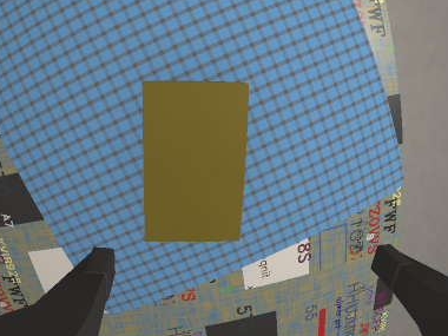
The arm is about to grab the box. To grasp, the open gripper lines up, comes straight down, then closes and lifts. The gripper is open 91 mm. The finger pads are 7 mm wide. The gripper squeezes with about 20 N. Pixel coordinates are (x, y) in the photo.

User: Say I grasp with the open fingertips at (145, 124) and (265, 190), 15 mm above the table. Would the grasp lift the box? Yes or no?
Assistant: No
